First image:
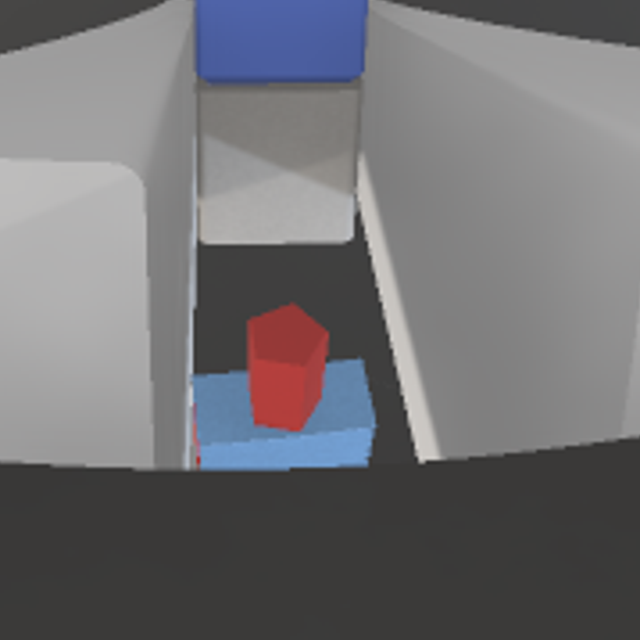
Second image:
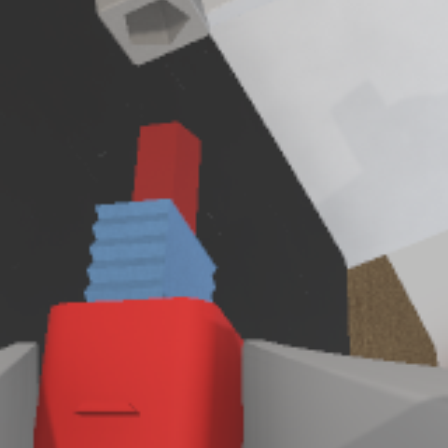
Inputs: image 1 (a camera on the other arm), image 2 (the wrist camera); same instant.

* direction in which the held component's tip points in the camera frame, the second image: [0.09, -0.85, 0.52]
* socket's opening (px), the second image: (155, 24)
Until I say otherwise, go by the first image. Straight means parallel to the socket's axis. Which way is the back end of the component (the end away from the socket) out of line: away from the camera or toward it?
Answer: Away from the camera
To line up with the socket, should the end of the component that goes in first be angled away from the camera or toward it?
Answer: away
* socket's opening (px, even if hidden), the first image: (273, 202)
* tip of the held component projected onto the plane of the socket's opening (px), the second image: (146, 38)
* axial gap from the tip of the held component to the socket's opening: 25.4 mm
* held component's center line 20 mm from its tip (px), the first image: (282, 403)
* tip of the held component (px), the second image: (167, 137)
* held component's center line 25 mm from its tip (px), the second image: (157, 268)
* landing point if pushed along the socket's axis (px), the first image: (291, 186)
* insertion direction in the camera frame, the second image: [-0.14, -0.77, 0.62]
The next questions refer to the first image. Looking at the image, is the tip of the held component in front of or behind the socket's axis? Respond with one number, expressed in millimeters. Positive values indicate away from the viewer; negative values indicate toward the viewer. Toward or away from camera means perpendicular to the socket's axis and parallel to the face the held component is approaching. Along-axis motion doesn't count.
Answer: 3.3
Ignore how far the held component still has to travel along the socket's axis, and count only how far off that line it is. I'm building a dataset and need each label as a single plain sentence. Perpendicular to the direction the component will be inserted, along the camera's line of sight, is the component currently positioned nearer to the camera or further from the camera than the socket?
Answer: It is positioned further from the camera.
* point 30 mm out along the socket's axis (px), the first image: (268, 375)
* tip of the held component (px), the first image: (286, 335)
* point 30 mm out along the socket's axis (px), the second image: (183, 144)
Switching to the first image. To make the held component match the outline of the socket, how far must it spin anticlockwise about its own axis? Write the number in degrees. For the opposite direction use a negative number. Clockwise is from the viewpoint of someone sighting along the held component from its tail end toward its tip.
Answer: 5
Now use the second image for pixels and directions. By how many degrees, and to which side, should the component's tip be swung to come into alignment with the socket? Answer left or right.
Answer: 14 degrees, left
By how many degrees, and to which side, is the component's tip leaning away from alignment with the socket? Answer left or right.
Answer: 14 degrees, right
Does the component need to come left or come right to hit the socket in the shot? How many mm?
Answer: Right, 2.4 mm
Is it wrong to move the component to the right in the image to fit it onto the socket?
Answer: No
